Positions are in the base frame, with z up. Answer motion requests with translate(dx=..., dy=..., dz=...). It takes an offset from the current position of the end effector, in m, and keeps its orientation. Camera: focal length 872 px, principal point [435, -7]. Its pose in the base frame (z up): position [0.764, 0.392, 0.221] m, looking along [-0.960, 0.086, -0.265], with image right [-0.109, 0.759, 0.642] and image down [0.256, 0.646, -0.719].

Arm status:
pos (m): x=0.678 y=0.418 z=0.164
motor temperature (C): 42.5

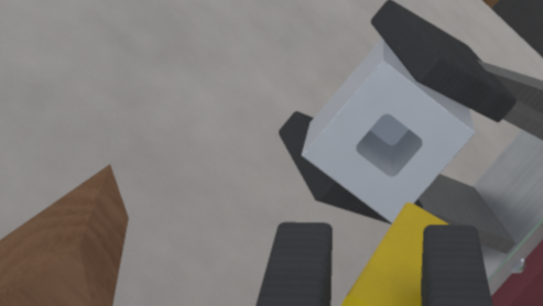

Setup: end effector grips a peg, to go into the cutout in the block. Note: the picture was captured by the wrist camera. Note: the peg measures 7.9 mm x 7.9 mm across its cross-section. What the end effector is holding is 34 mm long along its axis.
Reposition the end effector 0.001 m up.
translate(dx=0.000, dy=0.000, dz=0.001)
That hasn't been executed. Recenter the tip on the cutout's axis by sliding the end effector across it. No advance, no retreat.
translate(dx=0.001, dy=-0.005, dz=-0.001)
